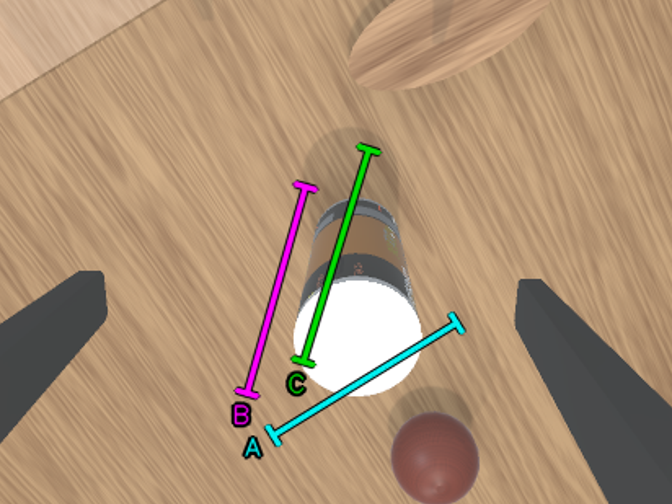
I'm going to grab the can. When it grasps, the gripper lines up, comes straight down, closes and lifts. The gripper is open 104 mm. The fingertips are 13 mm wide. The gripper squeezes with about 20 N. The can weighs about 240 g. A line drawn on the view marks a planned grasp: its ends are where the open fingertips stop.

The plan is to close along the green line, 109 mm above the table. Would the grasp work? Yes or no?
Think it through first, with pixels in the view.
Open fingertips: (303, 361) and (368, 149)
Way in: clear.
The fingers overlap it by 25 mm from their tips.
They meet a corner or a slope.
That's too steep for friction to hold.
Answer: No
